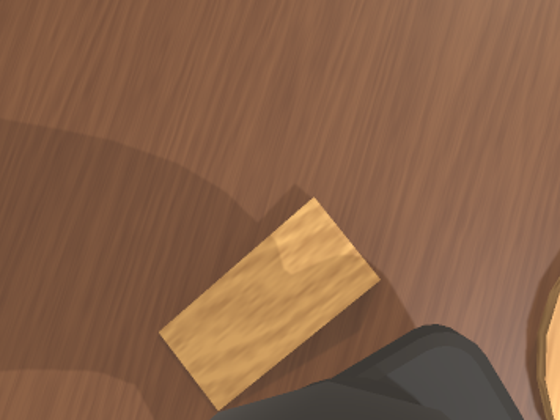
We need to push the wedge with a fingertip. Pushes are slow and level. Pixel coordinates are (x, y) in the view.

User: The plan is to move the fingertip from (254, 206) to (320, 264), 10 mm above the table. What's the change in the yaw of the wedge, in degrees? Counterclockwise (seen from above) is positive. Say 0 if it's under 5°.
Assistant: -24
